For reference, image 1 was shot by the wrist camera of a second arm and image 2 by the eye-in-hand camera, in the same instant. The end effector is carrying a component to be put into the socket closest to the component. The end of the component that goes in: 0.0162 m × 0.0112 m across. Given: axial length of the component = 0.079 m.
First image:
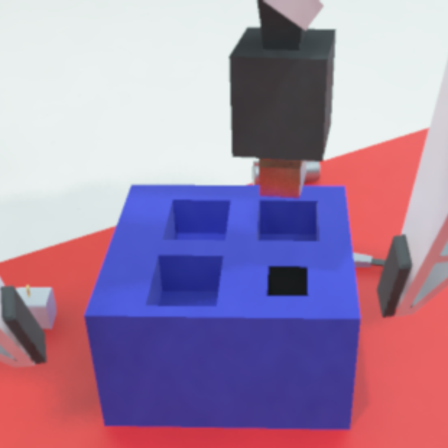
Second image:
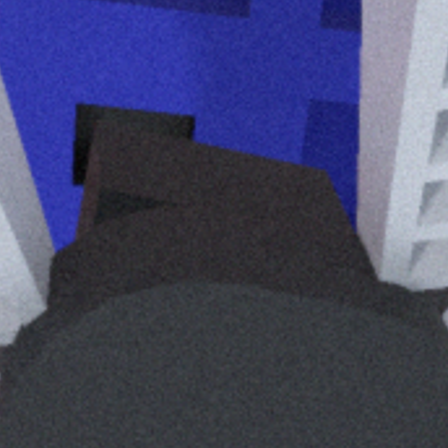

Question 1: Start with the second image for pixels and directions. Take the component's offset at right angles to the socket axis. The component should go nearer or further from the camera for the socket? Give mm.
Further, 0.7 mm.

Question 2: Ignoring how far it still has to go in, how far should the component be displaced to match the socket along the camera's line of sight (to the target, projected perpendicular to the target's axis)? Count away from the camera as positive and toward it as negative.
+0.7 mm

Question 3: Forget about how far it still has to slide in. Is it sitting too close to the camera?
Yes

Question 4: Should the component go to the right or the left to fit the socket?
It should go to the left.

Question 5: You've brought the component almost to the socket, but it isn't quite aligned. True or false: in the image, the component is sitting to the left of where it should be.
False

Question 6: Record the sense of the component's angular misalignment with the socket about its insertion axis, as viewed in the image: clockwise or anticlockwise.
clockwise

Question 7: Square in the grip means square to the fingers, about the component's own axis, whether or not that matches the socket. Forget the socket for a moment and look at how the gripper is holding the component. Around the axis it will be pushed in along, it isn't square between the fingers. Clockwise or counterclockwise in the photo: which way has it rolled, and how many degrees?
clockwise, 20 degrees
